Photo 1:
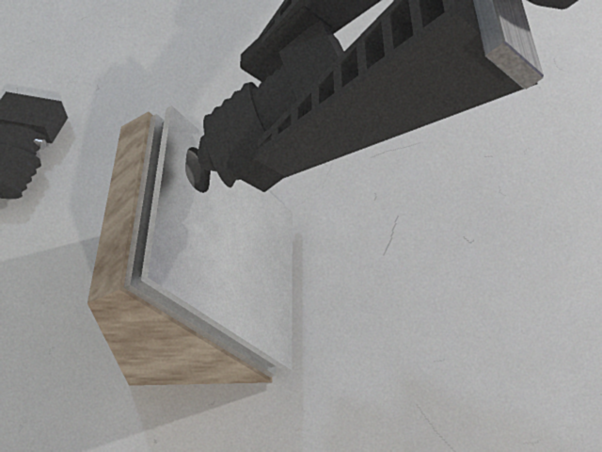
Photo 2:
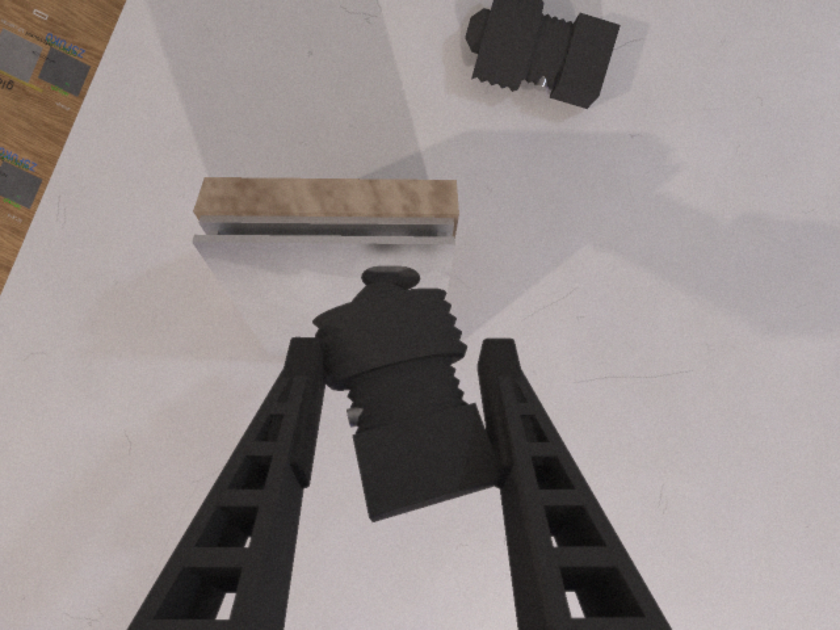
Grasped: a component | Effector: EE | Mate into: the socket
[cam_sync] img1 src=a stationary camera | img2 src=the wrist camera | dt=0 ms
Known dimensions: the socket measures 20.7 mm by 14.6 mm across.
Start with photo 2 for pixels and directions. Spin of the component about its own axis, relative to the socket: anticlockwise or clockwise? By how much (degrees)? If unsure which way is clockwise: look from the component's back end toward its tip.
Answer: 0°
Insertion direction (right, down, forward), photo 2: [0.00, -0.88, 0.48]
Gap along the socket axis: 8.2 mm

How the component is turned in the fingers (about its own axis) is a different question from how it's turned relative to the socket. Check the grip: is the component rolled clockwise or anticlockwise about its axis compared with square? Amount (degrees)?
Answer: 0°
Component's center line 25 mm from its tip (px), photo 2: (394, 354)
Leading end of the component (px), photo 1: (202, 161)
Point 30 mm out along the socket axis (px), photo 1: (258, 139)
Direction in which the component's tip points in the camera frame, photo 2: [-0.26, -0.83, 0.49]

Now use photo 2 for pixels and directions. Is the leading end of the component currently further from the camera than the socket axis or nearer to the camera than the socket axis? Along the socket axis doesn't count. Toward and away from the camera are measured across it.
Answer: Nearer

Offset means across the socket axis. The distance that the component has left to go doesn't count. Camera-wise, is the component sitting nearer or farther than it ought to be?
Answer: nearer
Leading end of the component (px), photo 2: (375, 287)

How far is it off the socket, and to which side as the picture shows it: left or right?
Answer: 5.0 mm to the left

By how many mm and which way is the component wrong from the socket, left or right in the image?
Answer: 5.0 mm left
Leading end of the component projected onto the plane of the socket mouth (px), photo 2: (376, 267)
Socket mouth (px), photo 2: (390, 278)

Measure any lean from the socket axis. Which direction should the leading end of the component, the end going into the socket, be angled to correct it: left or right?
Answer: right

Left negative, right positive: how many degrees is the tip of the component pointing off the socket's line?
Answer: -15°
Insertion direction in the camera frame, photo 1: [-0.83, 0.34, 0.45]
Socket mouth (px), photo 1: (198, 169)
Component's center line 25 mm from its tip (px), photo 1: (252, 122)

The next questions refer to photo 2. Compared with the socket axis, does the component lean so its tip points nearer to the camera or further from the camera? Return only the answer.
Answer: Further

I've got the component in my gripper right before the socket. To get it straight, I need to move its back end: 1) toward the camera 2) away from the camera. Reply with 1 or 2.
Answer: 2
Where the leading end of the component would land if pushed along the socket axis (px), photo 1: (186, 169)
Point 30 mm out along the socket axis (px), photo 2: (388, 357)
